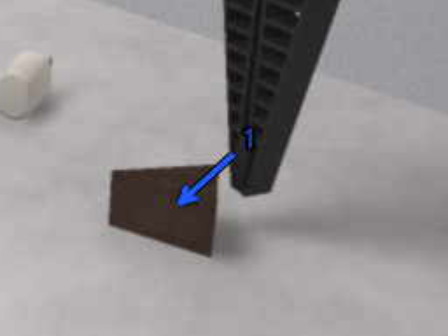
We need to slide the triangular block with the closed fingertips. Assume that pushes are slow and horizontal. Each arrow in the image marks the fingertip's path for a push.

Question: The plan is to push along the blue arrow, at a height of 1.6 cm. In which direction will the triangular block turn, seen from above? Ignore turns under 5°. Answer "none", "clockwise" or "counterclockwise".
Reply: clockwise
